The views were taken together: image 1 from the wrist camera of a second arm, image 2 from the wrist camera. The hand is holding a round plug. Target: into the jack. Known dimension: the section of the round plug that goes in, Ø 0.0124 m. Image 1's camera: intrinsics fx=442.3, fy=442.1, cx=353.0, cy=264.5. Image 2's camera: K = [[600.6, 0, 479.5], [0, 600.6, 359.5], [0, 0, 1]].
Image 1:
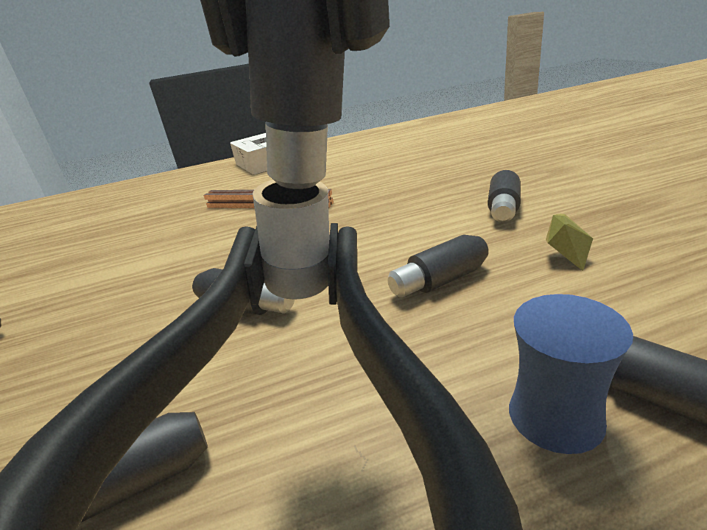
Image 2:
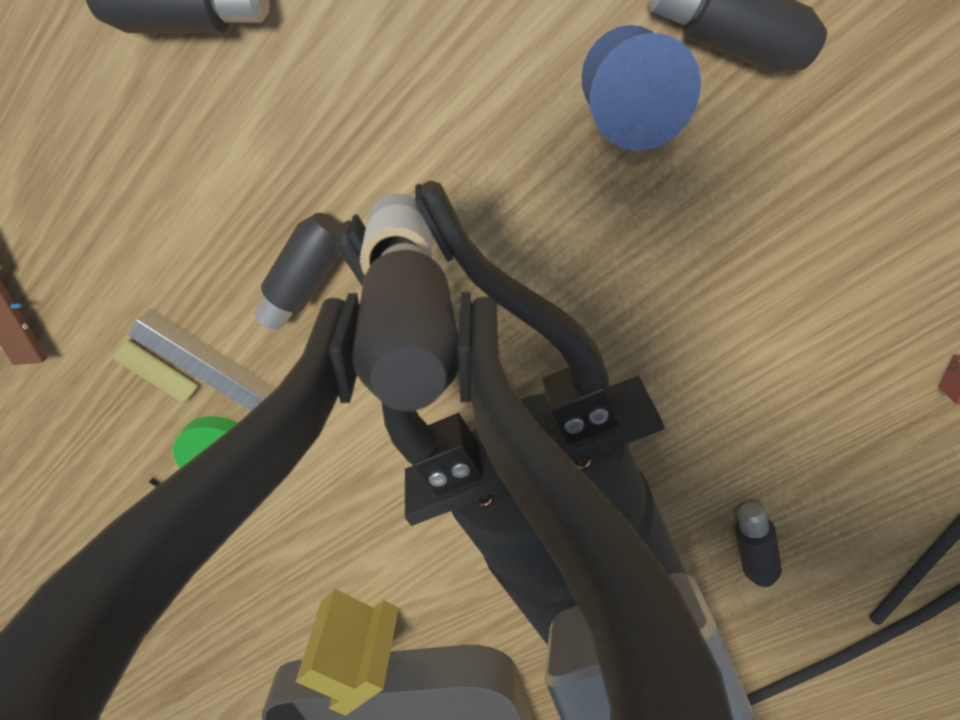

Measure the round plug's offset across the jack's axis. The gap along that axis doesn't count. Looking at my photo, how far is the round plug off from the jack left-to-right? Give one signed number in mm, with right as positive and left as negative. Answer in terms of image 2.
+1.9 mm
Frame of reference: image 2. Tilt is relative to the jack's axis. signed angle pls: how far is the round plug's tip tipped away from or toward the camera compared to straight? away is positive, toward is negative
+5°
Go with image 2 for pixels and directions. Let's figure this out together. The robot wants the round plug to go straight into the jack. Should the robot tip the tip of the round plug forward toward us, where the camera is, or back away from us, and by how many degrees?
Forward toward us, 5 degrees.
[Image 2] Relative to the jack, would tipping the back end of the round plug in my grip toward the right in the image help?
No
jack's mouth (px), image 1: (290, 191)
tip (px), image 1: (296, 181)
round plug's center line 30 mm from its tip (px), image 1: (296, 22)
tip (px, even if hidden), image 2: (405, 267)
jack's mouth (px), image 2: (396, 261)
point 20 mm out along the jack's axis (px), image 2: (393, 302)
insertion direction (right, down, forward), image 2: [-0.08, -0.55, 0.83]
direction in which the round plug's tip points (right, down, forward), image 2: [-0.12, -0.48, 0.87]
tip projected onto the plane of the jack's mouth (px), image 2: (405, 262)
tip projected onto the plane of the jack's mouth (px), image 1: (297, 193)
